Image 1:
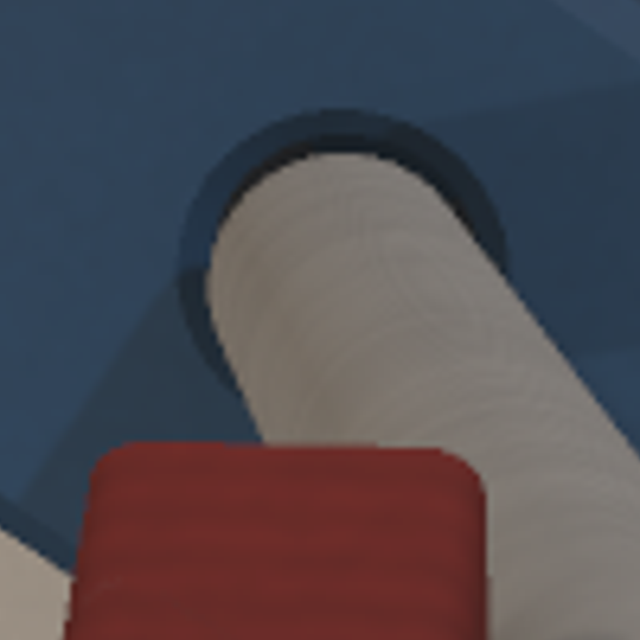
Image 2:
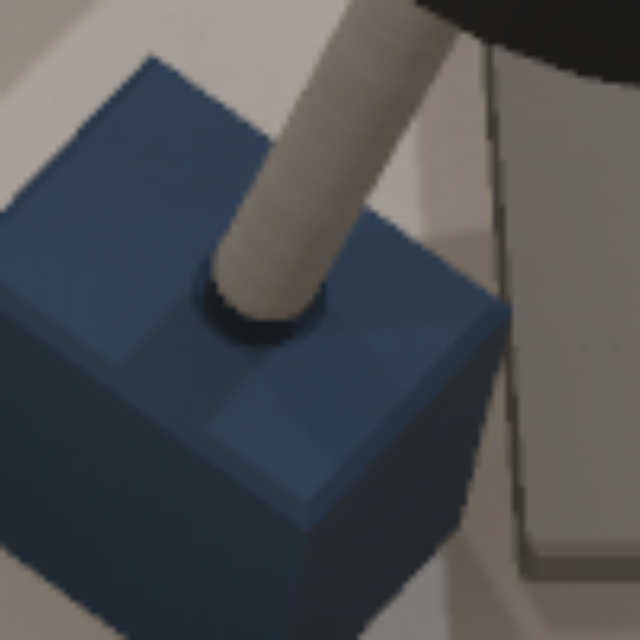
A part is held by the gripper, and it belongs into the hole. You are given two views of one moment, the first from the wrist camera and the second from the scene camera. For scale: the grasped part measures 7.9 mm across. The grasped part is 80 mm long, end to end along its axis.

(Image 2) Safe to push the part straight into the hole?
No. Tilt the part's back end 10° left and 3° toward the camera, pivoting on its tip. Then slide it straight in.
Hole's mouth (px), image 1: [343, 273]
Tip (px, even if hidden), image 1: [338, 281]
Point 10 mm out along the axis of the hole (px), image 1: [315, 344]
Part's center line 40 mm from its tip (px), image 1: [515, 583]
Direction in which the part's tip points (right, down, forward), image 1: [-0.10, -0.15, 0.98]
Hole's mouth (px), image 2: [260, 292]
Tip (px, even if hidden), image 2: [262, 279]
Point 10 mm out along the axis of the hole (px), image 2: [272, 224]
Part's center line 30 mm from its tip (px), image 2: [377, 67]
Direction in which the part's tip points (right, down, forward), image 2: [-0.15, 0.42, 0.90]
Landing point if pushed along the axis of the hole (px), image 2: [260, 291]
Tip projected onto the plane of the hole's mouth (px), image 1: [343, 269]
